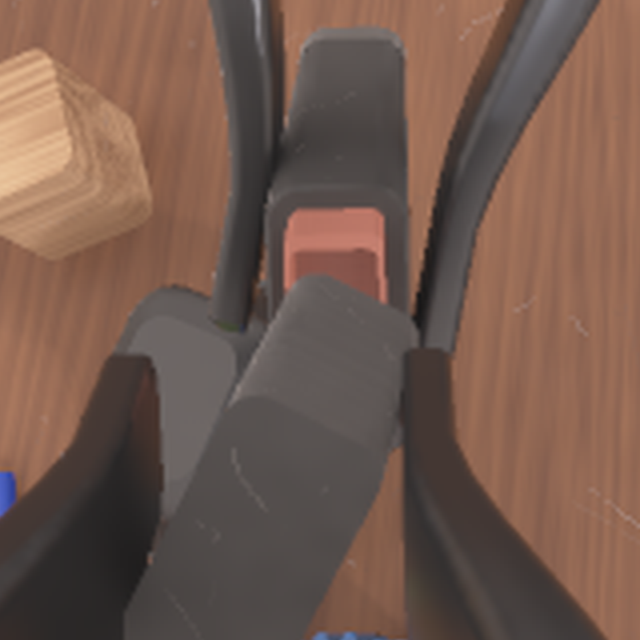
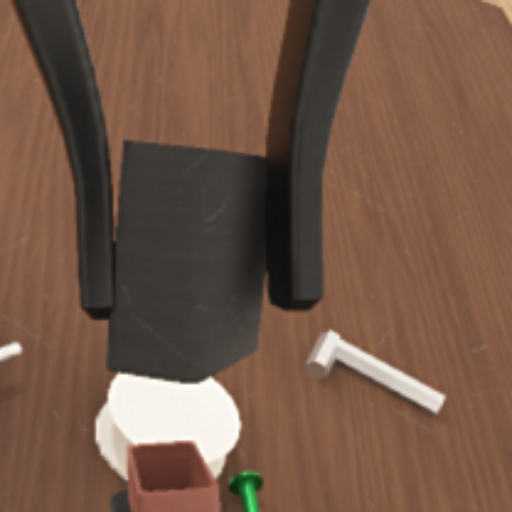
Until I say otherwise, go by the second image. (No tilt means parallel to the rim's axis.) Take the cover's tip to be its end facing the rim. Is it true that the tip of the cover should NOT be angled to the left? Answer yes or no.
yes
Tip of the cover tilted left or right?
Left
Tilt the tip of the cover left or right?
Right
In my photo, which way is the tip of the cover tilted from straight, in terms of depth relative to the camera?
Away from the camera
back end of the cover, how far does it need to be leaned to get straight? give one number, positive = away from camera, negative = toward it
+3°
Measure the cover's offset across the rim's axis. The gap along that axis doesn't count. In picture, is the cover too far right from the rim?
Yes
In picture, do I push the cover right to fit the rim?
No
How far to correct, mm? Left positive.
3.2 mm
